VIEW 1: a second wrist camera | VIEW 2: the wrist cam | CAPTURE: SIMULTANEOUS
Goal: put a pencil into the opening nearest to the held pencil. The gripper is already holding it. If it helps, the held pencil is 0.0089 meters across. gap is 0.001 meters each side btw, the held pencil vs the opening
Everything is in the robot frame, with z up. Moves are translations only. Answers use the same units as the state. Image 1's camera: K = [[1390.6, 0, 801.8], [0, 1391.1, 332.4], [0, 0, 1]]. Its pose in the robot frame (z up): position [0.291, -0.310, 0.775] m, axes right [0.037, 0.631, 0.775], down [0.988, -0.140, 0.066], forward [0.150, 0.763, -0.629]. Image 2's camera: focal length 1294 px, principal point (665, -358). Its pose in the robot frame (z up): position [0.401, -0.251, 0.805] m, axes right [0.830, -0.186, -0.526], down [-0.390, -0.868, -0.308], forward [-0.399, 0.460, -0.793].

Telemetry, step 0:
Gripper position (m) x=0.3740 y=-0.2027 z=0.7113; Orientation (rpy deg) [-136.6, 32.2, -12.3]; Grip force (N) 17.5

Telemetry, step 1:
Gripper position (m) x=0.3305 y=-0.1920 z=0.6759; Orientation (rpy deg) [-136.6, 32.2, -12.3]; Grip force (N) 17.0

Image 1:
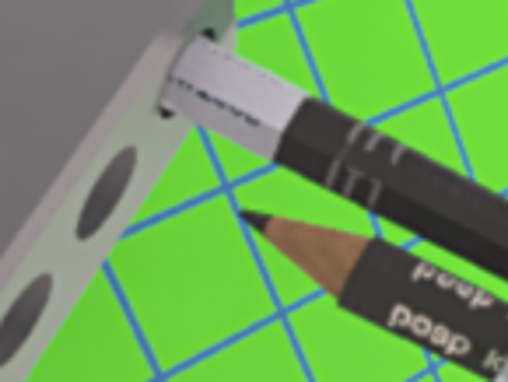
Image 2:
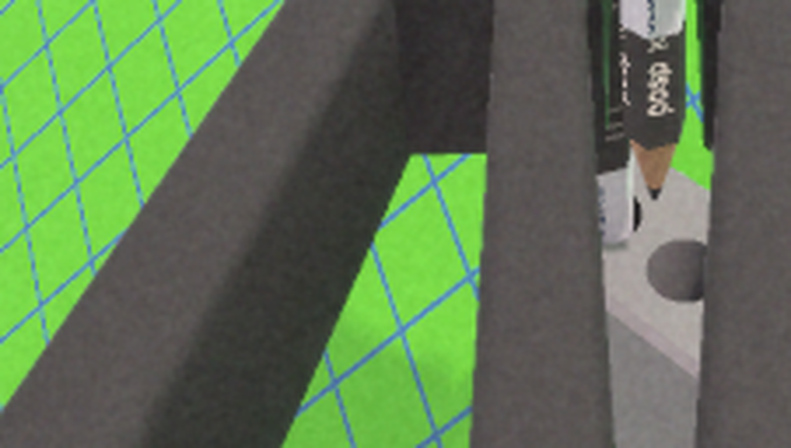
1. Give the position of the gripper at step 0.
x=0.3740 y=-0.2027 z=0.7113

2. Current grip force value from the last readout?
17.0 N
